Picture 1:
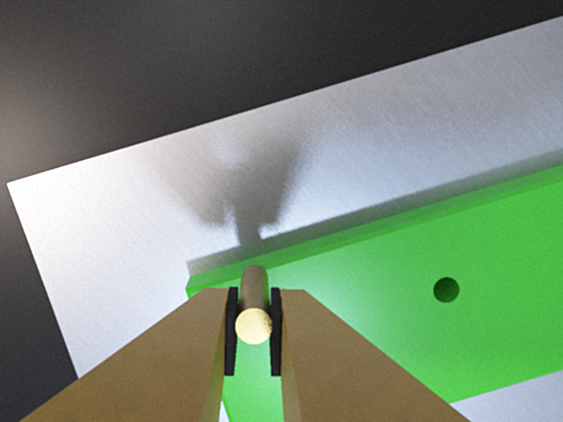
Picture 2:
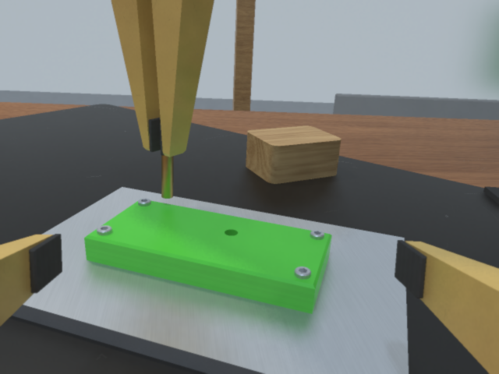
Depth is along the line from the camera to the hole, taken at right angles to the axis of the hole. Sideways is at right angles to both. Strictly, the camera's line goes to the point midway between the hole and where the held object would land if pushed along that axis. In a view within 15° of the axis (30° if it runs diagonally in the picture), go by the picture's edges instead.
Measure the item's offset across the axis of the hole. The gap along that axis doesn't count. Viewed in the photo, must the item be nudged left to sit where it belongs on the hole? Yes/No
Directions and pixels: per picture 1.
No
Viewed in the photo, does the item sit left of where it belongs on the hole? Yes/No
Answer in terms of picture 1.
Yes
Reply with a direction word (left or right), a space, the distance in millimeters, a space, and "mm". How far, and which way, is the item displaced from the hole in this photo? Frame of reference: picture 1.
left 33 mm
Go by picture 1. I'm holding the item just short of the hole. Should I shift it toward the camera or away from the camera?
I should shift it away from the camera.
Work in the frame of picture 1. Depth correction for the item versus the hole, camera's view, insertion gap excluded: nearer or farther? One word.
farther
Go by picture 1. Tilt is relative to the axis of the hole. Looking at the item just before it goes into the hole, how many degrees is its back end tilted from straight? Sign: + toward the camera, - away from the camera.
+2°
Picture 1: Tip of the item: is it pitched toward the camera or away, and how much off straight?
Away, 2°
